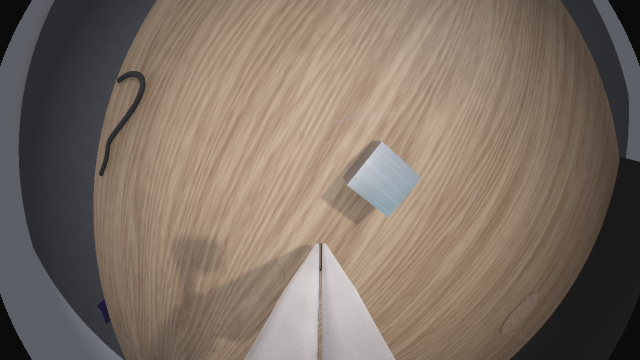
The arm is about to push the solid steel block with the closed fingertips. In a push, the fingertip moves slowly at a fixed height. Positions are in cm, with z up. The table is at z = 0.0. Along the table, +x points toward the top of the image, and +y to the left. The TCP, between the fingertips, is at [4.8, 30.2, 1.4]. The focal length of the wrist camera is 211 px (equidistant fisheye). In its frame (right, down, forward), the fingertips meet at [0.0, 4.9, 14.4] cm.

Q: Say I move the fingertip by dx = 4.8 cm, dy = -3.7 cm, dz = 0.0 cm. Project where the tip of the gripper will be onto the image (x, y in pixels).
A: [377, 183]

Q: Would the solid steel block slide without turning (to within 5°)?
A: Yes.

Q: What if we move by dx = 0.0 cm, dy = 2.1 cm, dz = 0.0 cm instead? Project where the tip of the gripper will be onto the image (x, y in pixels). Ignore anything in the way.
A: [291, 248]

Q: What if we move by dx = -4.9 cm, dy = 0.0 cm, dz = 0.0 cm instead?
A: [320, 297]
